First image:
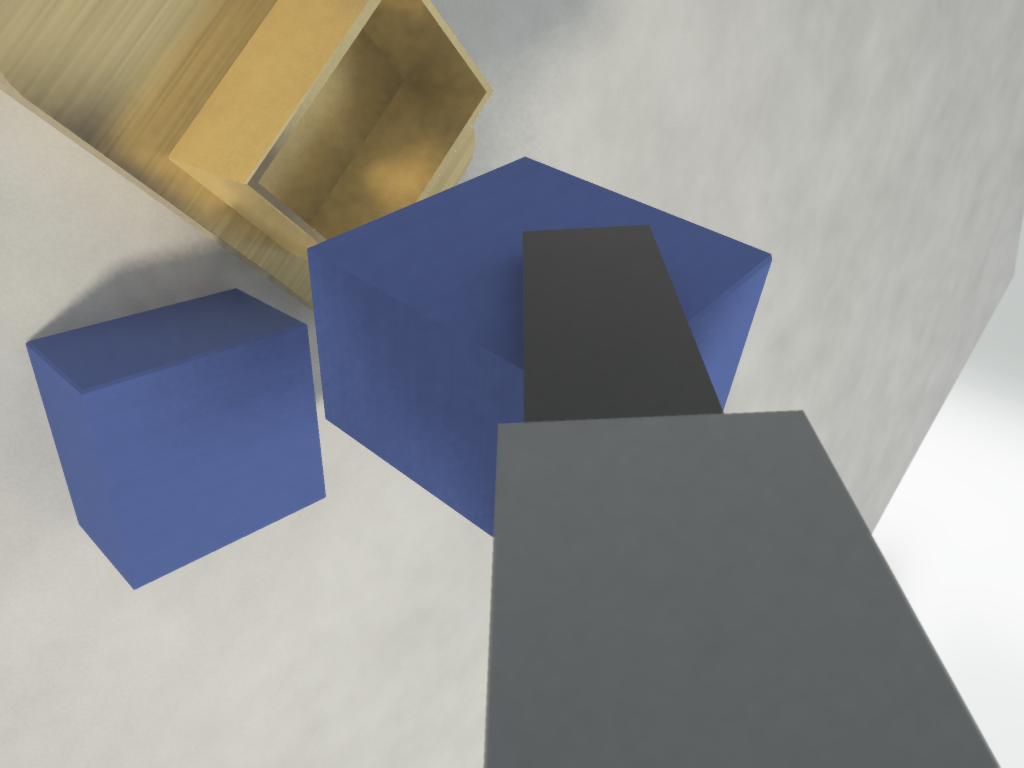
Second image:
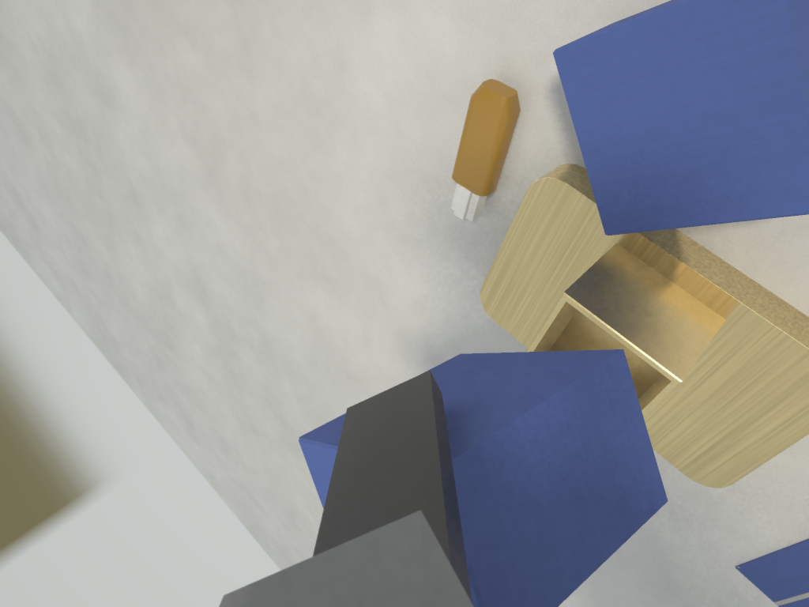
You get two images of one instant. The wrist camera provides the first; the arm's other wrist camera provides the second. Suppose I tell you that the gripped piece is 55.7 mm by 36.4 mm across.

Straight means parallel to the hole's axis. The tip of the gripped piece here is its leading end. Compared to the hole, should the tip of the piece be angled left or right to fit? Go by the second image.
Left.

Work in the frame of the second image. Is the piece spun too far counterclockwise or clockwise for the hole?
Clockwise

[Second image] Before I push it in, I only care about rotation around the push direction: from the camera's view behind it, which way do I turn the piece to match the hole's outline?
Counterclockwise
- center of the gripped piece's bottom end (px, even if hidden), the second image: (551, 416)
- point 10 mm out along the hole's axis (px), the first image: (411, 138)
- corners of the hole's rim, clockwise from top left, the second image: (566, 301), (671, 381), (585, 465), (504, 396)
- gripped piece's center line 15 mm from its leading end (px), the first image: (483, 311)
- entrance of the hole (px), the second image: (576, 389)
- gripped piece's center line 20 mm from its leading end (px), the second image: (499, 452)
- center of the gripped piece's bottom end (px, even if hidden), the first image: (426, 281)

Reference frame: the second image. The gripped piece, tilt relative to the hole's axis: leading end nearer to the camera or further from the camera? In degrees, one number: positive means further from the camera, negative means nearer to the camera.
2.6

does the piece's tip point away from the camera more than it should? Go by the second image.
yes
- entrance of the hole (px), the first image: (384, 132)

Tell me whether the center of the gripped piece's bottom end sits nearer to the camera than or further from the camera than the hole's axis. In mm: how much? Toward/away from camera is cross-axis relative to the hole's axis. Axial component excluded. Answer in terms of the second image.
nearer, 30 mm

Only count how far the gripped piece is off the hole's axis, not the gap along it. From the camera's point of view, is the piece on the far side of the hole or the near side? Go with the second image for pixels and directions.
The near side
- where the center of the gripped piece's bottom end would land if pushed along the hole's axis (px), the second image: (620, 337)
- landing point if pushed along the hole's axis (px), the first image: (313, 237)

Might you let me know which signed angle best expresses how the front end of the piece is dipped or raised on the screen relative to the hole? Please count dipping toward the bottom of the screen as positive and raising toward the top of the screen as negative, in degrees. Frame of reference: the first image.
-6.8°

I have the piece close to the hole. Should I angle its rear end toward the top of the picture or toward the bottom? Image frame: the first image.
Top

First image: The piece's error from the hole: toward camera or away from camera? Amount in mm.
Toward camera, 12 mm.
